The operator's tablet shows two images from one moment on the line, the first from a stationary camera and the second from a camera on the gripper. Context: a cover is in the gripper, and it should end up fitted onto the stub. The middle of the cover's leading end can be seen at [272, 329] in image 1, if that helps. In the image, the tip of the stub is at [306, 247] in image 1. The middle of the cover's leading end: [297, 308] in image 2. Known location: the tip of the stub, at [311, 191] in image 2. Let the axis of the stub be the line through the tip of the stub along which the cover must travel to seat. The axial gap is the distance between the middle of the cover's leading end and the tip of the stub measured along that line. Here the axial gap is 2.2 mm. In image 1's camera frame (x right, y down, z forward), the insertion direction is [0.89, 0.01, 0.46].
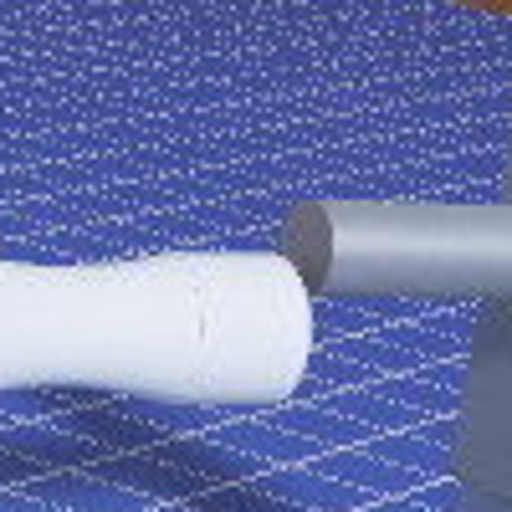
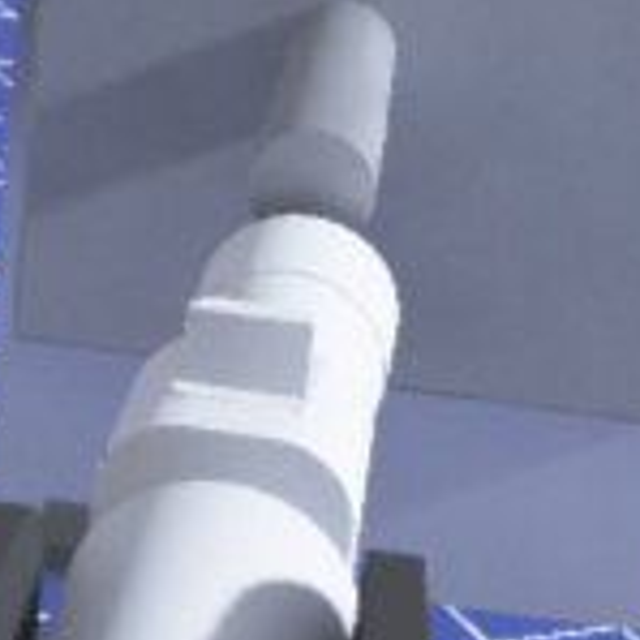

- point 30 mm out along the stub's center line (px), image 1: [16, 238]
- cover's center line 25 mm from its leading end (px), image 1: [28, 325]
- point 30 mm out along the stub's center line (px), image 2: [276, 350]
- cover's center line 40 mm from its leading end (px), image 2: [223, 571]
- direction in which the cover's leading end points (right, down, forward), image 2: [0.08, -0.44, 0.90]
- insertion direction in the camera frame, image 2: [0.05, -0.43, 0.90]
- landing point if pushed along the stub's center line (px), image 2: [299, 297]
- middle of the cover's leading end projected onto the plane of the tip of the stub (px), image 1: [292, 330]
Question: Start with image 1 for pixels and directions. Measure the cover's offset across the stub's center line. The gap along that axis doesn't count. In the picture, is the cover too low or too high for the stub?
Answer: It's too low in the picture.
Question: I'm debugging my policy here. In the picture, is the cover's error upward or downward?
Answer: Downward
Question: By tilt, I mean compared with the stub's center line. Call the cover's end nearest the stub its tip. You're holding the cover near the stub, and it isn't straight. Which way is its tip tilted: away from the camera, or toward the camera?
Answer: toward
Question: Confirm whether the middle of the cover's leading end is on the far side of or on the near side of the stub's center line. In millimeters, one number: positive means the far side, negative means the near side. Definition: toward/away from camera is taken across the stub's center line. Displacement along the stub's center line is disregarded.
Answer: 2
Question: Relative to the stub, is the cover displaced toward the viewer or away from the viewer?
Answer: Away from the viewer
